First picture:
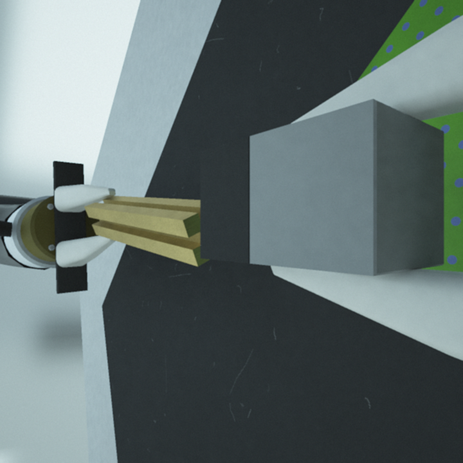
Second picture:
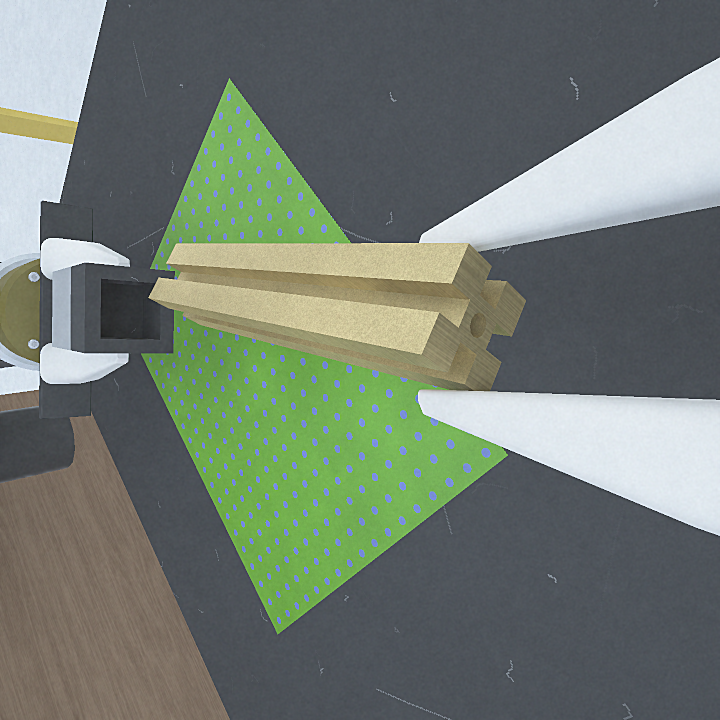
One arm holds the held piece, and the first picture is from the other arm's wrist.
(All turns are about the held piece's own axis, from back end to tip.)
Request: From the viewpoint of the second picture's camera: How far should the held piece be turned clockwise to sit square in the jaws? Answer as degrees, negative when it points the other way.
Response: -23

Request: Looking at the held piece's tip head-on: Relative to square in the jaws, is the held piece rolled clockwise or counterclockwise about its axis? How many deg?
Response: counterclockwise, 23°

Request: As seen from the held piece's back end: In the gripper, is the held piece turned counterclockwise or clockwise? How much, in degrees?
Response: clockwise, 23°

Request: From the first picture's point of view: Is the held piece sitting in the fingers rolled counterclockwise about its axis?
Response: yes

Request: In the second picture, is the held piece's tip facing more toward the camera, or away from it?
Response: away
